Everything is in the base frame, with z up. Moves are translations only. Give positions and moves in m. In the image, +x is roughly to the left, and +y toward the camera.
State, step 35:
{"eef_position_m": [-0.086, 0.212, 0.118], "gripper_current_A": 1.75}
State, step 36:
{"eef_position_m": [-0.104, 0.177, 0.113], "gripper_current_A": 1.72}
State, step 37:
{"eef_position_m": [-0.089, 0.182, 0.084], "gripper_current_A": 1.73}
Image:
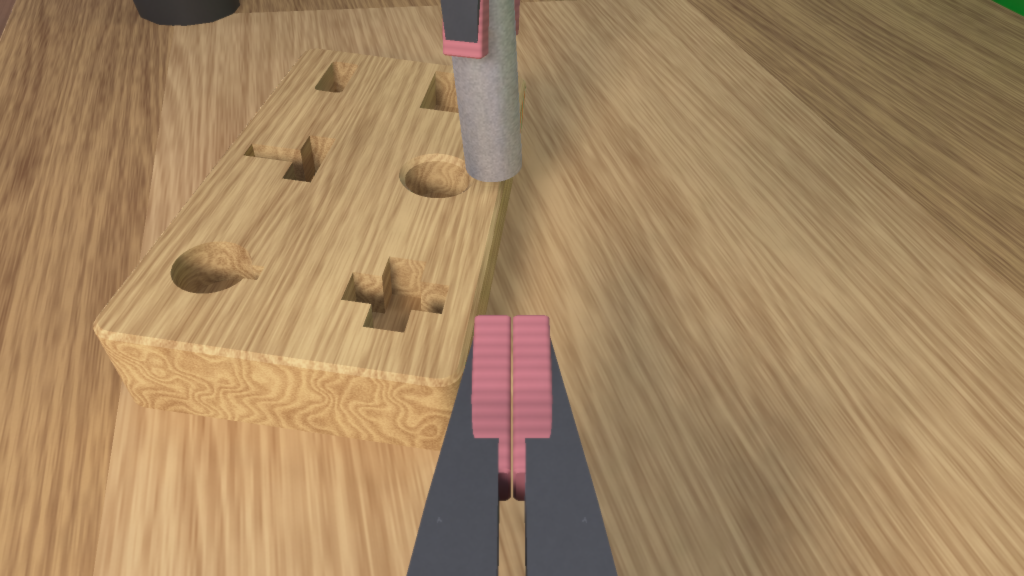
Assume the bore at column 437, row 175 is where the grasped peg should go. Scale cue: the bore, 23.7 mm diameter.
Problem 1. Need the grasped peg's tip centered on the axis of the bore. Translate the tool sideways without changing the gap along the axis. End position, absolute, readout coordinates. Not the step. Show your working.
Now at [-0.089, 0.182, 0.084]
Move by [0.020, 0.007, 0.000]
x: -0.089 + 0.020 = -0.069
y: 0.182 + 0.007 = 0.189
z: 0.084 + 0.000 = 0.084
Final answer: [-0.069, 0.189, 0.084]

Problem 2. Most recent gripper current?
1.73 A
